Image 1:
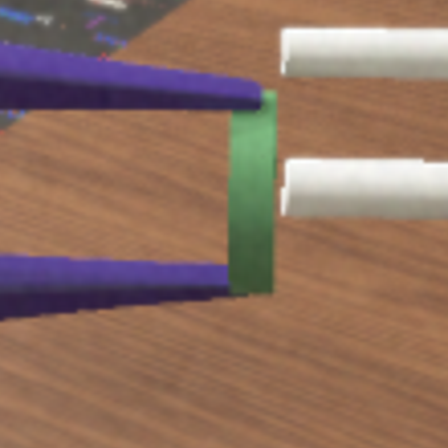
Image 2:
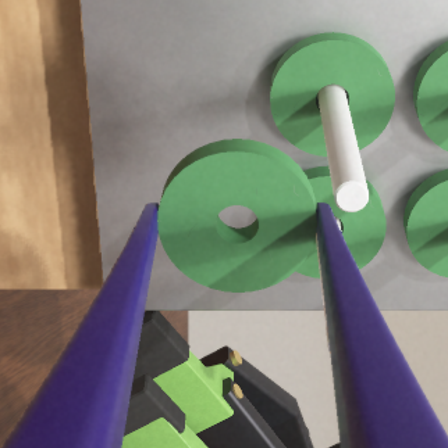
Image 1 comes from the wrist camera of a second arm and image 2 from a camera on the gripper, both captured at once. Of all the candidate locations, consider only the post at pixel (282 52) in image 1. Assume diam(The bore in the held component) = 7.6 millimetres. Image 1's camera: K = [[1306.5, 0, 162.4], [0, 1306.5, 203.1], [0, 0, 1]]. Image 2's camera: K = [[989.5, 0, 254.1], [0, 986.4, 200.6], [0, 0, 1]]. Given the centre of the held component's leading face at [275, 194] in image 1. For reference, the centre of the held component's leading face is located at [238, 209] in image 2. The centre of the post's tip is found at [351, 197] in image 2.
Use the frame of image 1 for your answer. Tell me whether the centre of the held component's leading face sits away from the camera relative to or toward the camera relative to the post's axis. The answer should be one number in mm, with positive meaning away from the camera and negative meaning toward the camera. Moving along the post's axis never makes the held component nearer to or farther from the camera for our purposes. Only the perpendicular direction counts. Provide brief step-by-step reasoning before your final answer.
Image 1: leading end at [275, 194], post at [282, 52]
Image 2: leading end at [238, 209], post at [351, 197]
Let g be the gap along the axis, d the offset away from image 1's camera, and s the offset downward in image 1
s ≈ 18.9 mm
In image 1 it looks 0.5 mm out along the axis: 1.0 g + 0.02 d = 0.5
In image 2 it looks -1.8 mm out along the axis: 0.46 g - 0.85 d + 0.26 s = -1.8
Solving: g = 0.3 mm, d = 8.1 mm
Answer: 8.1
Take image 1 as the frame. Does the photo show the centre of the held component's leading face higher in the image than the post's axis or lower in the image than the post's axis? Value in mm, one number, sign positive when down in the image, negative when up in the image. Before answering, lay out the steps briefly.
Leading end at [275, 194], post at [282, 52]
Gap along the axis ≈ 0.4 mm
Pushed straight on, it lands at [278, 194]
Its miss has a component of 141.5 px down in the image
Scale that way ≈ 7.5 px/mm
Offset = 141.5 / 7.5 = 18.9 mm
Answer: 18.9
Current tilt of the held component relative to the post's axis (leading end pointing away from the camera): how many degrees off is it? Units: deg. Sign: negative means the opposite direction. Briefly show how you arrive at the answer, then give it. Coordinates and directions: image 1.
If it were straight, the held component would be seen about 89° from end-on
It's seen about 90° from end-on
Its rear end leans 90 - 89 = 1° away from the camera, so its leading end points toward the camera
Answer: -1
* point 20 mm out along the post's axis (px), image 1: [129, 50]
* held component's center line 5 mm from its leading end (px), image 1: [238, 193]
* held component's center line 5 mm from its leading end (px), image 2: [237, 222]
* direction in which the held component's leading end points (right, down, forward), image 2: [0.01, -0.44, 0.90]
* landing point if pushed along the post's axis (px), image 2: [238, 208]
